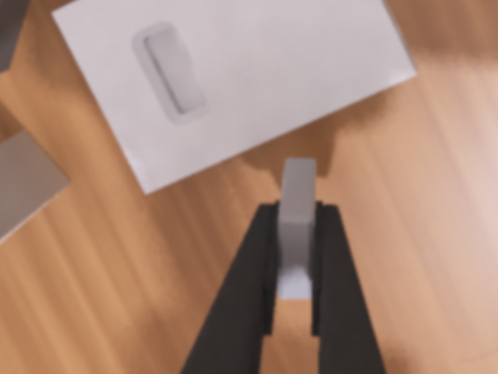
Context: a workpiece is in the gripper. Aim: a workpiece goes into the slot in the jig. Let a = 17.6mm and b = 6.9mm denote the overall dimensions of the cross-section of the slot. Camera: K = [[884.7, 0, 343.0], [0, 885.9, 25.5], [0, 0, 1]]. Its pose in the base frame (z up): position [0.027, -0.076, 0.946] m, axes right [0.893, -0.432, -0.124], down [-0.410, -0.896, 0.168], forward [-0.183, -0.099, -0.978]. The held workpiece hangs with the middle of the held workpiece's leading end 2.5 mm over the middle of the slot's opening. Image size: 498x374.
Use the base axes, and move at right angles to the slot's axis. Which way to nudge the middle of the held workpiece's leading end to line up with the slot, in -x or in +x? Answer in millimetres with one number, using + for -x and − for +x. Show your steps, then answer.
Move right ≈ -26.7 mm, along [0.90, -0.44, 0.00]
Move down in the image ≈ -23.4 mm, along [-0.44, -0.90, 0.00]
x: -26.7 × 0.9 + -23.4 × -0.44 = -13.7 mm
Answer: +13.7

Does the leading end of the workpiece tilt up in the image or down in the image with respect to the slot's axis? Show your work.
Leading end at (300, 194)
20 mm back along its center line: (296, 249)
If it were straight, that would be at (281, 233)
The difference has a component of 16.3 px down in the image
At about 5.27 px/mm, that's 16.3 / 5.27 = 3.1 mm
Its tail end leans asin(3.1 / 20) = 9° that way, so its leading end points up in the image
Answer: up

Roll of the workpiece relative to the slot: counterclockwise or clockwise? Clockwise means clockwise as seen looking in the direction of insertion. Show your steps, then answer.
Across its leading end, its midline runs from (289, 194) to (311, 194)
Matched to the slot, that would run from (290, 198) to (310, 189)
So it's rolled about 28° clockwise
Answer: clockwise

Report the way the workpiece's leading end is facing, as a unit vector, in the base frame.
[-0.05, 0.20, -0.98]

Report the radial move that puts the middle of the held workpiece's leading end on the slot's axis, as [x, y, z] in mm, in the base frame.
[-13.9, 32.7, 0.0]

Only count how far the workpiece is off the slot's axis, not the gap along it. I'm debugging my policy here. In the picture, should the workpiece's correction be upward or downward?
Upward

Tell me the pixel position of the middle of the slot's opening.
(171, 73)

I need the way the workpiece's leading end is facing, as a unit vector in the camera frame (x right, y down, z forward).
[-0.01, -0.32, 0.95]

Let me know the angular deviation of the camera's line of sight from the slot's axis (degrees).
22 degrees

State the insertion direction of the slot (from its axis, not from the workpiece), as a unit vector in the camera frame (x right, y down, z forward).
[0.12, -0.17, 0.98]

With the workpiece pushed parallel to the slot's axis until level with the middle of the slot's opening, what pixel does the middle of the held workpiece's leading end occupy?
(302, 189)

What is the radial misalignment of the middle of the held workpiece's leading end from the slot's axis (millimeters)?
35.6 mm
